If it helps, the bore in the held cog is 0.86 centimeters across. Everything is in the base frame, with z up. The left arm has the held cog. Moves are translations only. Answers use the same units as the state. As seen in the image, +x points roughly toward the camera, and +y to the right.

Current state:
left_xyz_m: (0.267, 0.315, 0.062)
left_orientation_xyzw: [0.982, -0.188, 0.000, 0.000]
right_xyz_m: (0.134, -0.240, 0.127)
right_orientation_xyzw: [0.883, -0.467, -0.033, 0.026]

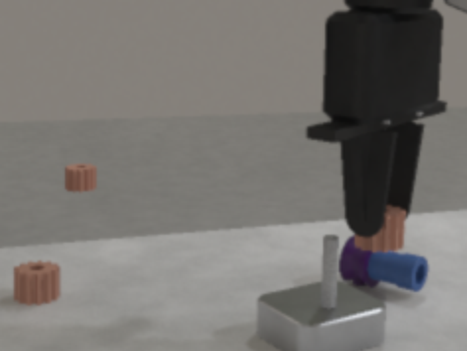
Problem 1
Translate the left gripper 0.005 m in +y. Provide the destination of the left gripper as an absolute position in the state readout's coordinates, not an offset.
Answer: (0.267, 0.320, 0.062)
